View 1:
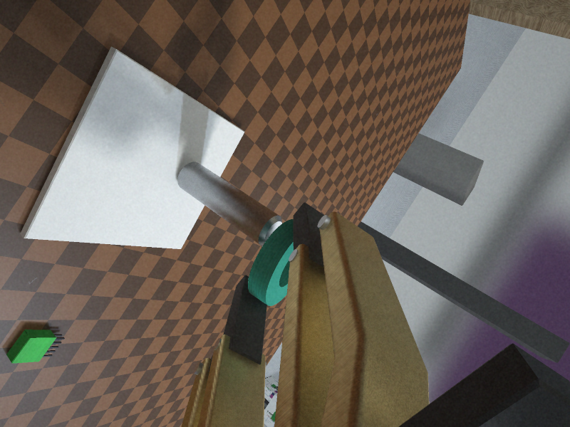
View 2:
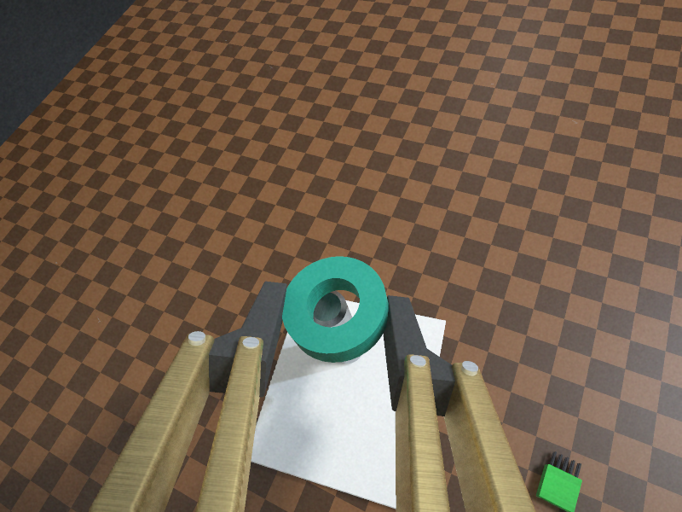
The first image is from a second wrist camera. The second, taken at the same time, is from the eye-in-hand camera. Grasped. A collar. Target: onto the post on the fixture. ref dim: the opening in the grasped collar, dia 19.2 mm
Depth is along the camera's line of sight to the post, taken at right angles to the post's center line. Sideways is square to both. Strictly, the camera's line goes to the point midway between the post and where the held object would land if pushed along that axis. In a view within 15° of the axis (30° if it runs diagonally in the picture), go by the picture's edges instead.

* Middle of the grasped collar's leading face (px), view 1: (274, 257)
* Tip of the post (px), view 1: (273, 232)
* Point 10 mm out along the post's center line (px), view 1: (290, 244)
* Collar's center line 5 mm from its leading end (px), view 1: (283, 262)
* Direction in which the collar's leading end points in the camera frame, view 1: [-0.81, -0.44, 0.38]
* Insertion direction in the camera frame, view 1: [-0.76, -0.49, 0.43]
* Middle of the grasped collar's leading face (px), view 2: (338, 313)
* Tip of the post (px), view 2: (325, 306)
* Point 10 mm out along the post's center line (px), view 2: (320, 296)
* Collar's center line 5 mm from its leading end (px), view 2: (335, 307)
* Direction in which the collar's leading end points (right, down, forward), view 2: [0.20, 0.53, 0.82]
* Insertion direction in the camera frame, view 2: [0.16, 0.46, 0.87]
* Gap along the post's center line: 8.4 mm
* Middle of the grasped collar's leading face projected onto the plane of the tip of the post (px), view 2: (341, 320)
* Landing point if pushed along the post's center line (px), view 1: (260, 247)
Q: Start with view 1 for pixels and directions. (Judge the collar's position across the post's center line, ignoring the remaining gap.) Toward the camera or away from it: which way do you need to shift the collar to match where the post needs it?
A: Away
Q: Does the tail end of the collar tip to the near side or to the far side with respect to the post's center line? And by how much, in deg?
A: Far side, 3°
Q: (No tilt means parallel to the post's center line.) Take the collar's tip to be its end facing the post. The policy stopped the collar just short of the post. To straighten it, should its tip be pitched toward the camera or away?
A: Its tip should be pitched away from the camera.
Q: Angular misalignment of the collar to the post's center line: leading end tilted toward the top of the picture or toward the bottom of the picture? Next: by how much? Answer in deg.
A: Down, 4°
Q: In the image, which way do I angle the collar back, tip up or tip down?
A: Tip up
